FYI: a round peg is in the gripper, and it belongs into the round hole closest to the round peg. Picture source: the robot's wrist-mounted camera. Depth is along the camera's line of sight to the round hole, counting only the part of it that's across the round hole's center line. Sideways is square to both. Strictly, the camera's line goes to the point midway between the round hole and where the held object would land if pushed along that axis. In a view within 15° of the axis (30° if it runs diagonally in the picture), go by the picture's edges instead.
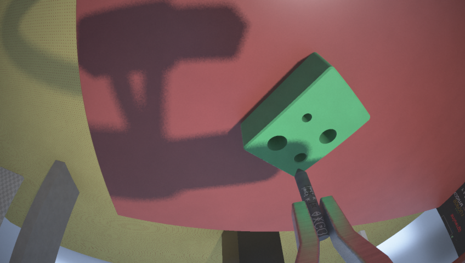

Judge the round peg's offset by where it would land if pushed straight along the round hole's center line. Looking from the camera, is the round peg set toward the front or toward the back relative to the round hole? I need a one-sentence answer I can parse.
It is set toward the back.
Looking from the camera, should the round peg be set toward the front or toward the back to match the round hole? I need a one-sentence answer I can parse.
It should be set toward the front.
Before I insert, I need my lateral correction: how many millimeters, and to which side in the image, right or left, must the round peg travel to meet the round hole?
3.9 mm, right
